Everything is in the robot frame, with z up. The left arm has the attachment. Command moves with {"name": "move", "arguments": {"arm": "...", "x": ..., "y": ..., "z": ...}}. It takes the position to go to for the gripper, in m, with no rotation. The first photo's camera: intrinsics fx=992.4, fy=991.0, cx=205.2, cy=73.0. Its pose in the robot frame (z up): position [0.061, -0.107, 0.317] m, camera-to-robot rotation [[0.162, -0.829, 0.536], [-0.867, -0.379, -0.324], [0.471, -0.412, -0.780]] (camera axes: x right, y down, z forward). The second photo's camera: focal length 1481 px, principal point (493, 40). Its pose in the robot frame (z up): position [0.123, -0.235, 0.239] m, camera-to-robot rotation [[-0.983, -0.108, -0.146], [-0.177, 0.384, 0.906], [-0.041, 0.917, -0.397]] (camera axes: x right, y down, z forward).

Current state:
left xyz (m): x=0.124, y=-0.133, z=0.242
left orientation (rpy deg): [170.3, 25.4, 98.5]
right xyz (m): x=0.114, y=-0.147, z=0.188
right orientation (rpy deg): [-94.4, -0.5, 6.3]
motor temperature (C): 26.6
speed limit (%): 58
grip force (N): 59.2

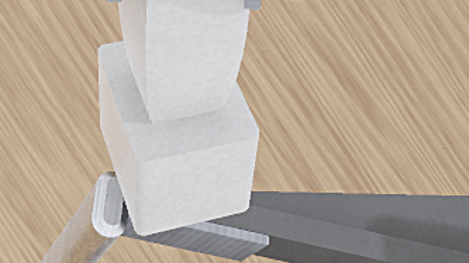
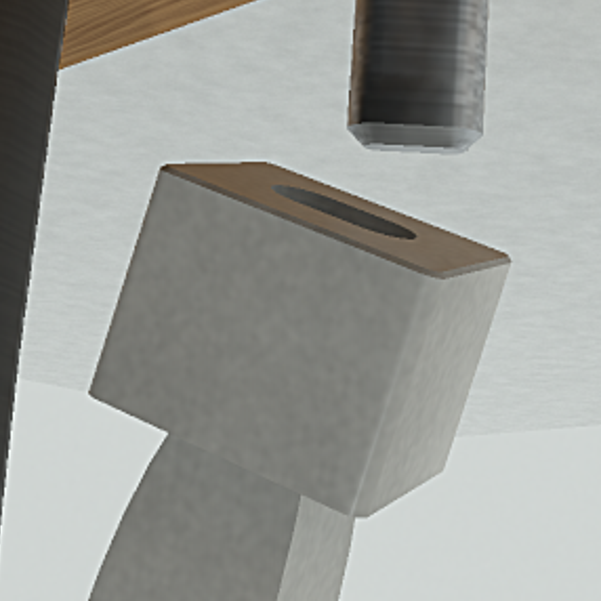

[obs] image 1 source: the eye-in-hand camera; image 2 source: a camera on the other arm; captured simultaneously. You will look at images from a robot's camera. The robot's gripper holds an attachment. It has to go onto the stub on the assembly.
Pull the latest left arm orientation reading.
[170.3, 25.4, 98.5]
